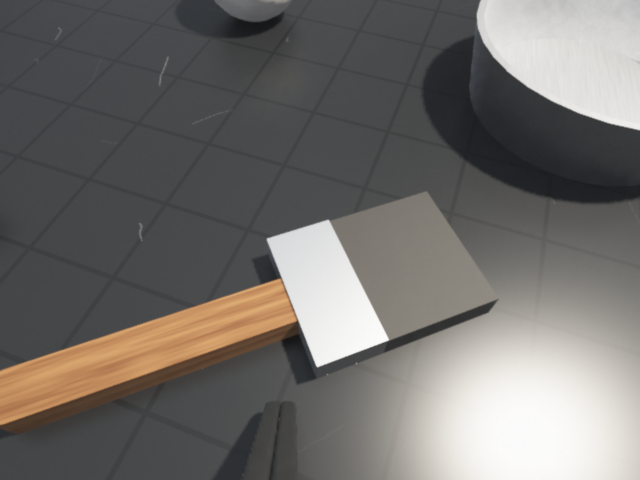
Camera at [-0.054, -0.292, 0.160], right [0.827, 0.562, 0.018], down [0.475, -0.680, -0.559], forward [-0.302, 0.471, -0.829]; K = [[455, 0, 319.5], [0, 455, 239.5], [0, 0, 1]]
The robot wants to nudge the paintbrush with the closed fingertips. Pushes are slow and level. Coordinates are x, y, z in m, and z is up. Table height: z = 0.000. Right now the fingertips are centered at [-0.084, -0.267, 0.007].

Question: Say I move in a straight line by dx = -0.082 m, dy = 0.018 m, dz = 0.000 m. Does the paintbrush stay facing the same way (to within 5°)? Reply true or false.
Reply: false

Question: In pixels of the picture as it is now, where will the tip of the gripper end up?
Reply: [143, 249]

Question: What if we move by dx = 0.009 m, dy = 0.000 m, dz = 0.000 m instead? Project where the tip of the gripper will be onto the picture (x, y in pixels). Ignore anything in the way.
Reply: [303, 423]

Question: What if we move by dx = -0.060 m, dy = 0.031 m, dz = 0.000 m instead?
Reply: [208, 252]
